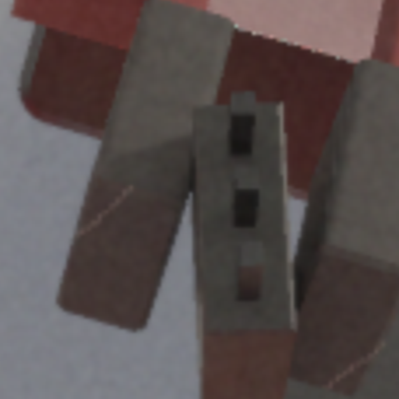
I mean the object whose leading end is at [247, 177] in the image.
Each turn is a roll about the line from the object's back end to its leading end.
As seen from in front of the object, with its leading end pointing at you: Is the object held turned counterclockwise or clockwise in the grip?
Counterclockwise
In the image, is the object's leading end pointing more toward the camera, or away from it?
Toward
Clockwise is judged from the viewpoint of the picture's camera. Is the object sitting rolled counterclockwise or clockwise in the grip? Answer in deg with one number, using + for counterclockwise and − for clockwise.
18
